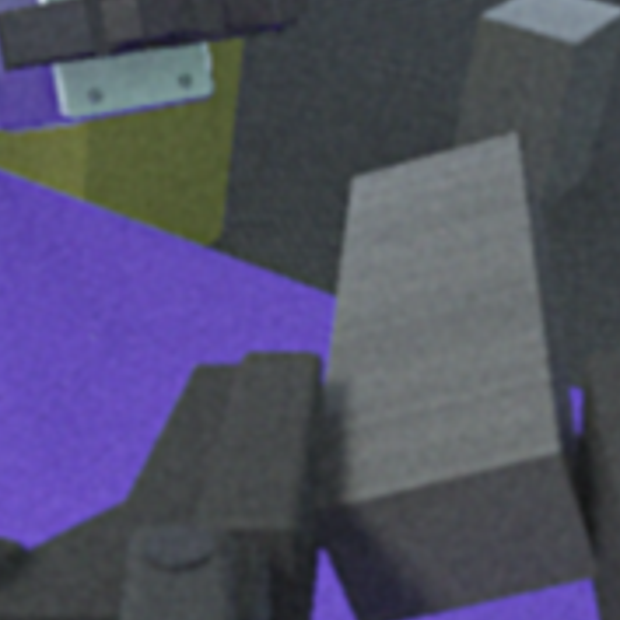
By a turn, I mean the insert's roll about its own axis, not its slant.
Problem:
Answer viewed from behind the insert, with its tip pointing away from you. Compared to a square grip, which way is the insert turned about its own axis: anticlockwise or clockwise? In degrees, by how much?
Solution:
anticlockwise, 18°
